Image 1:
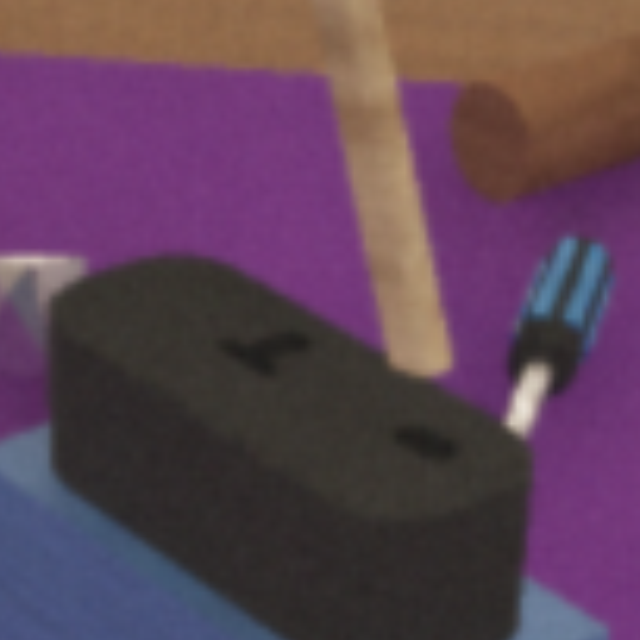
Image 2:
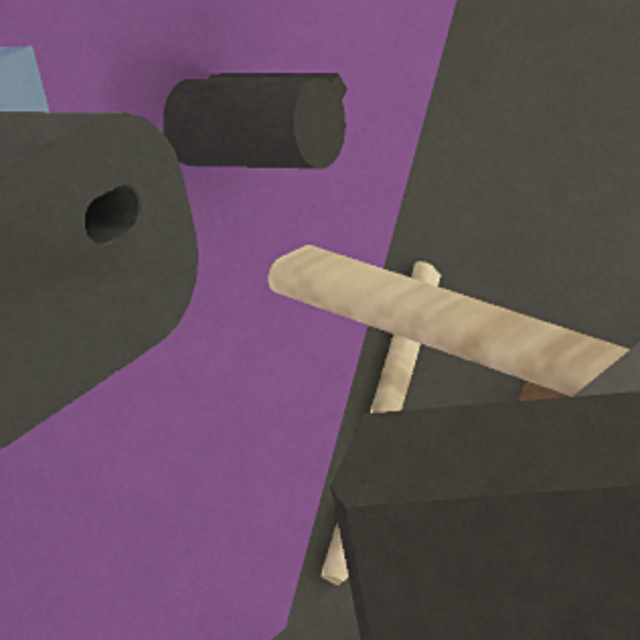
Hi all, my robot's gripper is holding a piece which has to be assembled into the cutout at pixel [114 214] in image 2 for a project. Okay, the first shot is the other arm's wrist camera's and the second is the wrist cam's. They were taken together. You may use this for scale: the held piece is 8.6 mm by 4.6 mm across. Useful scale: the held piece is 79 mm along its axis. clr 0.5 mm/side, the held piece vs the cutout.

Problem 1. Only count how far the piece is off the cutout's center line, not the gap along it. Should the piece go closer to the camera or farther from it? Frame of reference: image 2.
Closer
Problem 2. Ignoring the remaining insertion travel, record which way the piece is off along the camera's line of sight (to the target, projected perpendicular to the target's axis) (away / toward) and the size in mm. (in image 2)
Away, 11.8 mm
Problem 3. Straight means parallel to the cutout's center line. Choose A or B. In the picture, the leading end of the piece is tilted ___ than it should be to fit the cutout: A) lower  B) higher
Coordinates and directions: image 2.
B
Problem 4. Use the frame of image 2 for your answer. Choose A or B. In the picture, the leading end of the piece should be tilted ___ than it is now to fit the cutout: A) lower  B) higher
A
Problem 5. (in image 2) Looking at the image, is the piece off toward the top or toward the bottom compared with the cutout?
It's off toward the bottom of the image.
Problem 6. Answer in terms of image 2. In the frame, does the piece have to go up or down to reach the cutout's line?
It has to go up in the frame.
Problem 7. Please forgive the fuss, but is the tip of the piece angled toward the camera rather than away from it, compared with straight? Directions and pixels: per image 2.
No
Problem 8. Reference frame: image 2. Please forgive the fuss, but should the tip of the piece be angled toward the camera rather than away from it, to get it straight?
Yes
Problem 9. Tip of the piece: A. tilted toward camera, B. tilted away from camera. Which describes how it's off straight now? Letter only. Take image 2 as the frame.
B
